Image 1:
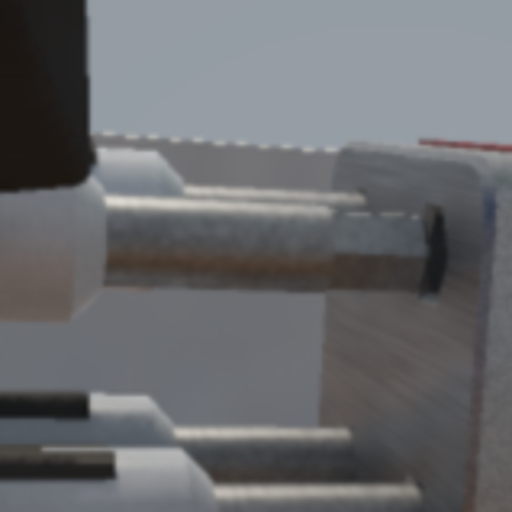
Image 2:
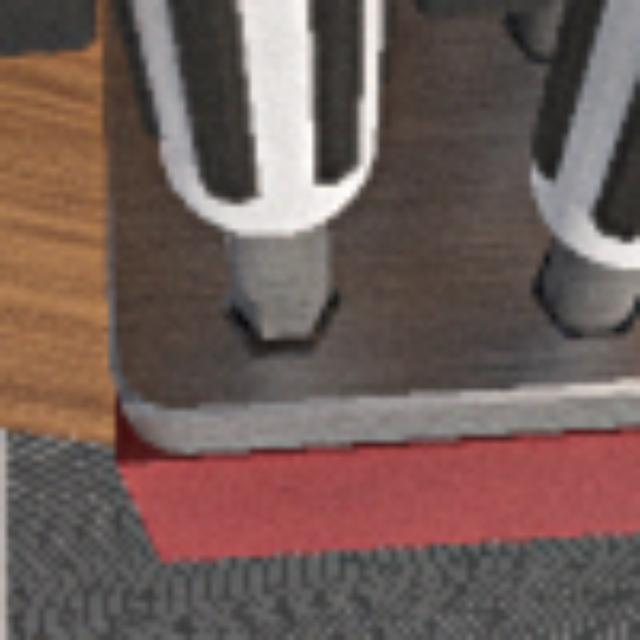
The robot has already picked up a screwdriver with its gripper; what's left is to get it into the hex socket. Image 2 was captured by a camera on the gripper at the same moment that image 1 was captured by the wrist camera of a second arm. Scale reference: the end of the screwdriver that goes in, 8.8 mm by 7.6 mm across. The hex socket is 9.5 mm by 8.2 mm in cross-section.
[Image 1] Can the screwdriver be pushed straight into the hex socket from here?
Yes. It's lined up and straight, so slide it straight in.
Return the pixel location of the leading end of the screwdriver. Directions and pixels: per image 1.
(419, 253)
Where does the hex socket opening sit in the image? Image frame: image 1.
(430, 254)
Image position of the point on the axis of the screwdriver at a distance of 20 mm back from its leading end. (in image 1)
(225, 245)
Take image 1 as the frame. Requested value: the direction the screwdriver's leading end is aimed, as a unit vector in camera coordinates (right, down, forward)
[0.96, 0.01, 0.28]
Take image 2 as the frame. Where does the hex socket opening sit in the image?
(280, 304)
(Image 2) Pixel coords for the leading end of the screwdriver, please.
(282, 300)
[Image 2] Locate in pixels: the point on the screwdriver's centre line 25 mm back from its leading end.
(272, 191)
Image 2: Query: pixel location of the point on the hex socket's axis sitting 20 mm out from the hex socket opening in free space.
(272, 221)
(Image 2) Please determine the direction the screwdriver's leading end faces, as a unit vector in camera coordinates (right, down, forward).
[0.01, 0.34, 0.94]
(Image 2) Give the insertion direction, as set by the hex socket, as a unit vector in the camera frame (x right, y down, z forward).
[0.01, 0.34, 0.94]
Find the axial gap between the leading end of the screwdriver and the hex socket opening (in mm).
1 mm
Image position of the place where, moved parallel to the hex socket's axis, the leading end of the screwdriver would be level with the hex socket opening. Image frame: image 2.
(282, 305)
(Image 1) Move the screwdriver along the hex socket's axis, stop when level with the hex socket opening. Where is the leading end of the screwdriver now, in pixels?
(429, 254)
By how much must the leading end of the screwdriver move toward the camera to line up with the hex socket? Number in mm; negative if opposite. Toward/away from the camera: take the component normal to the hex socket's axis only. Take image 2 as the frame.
0
